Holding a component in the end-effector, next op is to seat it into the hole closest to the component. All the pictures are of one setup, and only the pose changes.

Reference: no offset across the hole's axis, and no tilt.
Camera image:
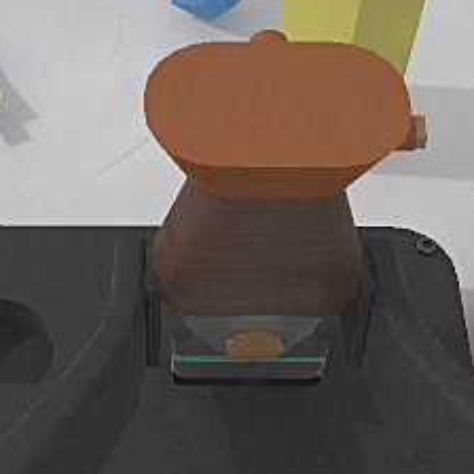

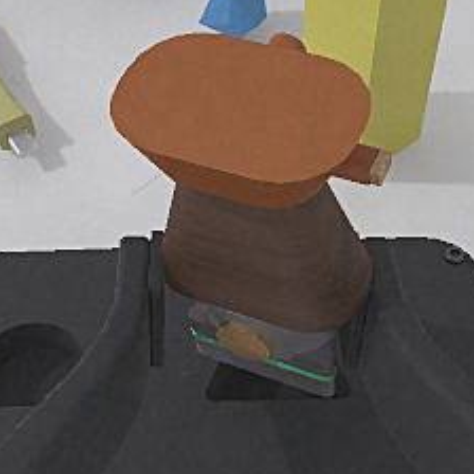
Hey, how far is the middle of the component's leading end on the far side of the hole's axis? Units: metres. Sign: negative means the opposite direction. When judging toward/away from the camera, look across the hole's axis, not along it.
0.000
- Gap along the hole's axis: 0.008 m

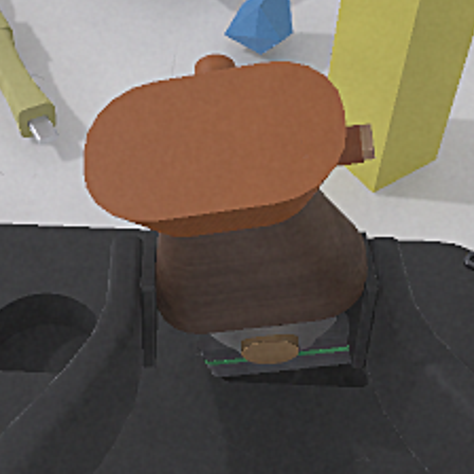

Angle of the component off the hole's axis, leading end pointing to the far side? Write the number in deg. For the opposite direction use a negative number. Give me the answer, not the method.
+13

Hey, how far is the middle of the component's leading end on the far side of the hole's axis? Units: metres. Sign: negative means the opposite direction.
0.000
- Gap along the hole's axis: 0.004 m

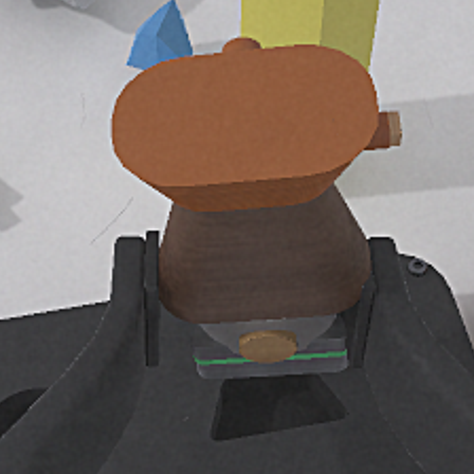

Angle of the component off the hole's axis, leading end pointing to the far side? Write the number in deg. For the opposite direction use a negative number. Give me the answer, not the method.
+2

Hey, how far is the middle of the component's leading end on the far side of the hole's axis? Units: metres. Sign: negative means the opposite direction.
+0.003
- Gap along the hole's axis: 0.018 m

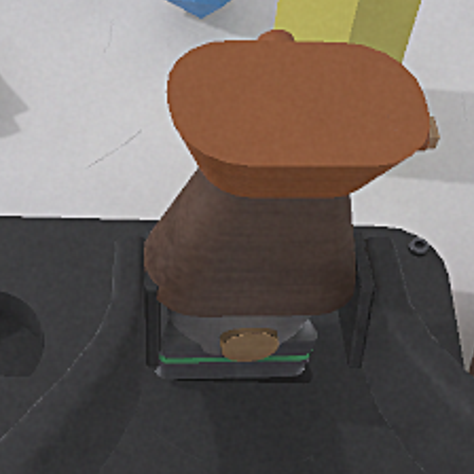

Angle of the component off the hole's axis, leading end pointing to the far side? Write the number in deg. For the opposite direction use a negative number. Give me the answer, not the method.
-1

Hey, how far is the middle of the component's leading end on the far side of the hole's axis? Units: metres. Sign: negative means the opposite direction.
-0.001
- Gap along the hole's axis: 0.001 m
